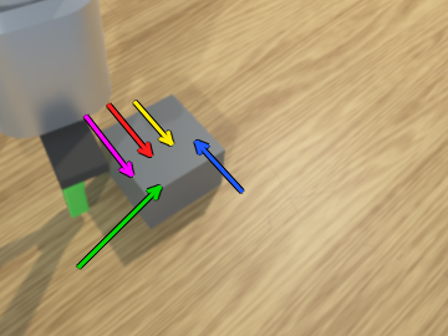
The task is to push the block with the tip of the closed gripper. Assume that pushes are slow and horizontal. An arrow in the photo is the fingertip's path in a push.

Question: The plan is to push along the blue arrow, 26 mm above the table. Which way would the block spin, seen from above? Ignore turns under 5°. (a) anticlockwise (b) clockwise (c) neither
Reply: a
